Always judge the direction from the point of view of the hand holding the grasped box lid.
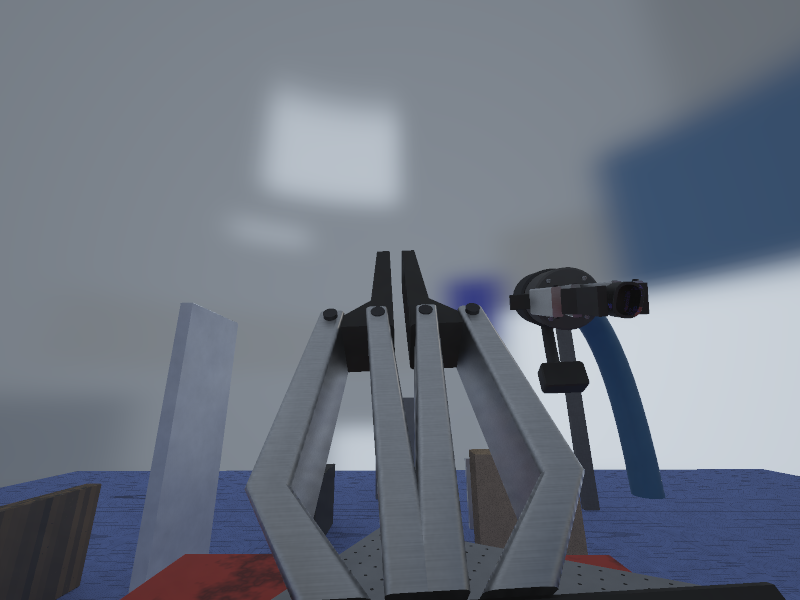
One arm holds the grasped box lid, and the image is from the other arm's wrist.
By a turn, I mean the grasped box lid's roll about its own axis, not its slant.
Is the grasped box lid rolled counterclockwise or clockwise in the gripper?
Counterclockwise
